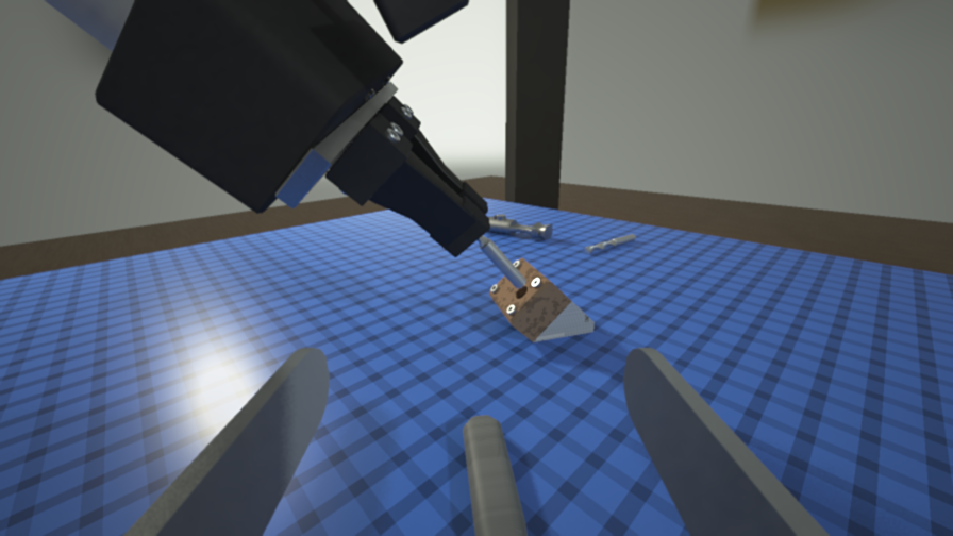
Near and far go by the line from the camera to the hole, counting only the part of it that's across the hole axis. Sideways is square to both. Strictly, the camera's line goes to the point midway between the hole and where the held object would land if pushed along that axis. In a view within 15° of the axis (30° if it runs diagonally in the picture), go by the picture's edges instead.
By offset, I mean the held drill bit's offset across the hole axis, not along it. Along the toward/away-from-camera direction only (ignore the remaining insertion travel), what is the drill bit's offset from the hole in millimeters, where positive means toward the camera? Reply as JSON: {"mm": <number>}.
{"mm": 7.0}
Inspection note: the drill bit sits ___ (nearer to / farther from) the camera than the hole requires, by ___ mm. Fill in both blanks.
Nearer to, 7.0 mm
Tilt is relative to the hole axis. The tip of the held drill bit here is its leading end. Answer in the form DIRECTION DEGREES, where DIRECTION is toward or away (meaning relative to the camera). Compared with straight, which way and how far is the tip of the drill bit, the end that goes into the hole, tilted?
toward 5.9
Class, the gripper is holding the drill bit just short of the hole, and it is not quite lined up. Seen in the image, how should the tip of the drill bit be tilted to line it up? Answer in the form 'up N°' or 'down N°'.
up 6.0°
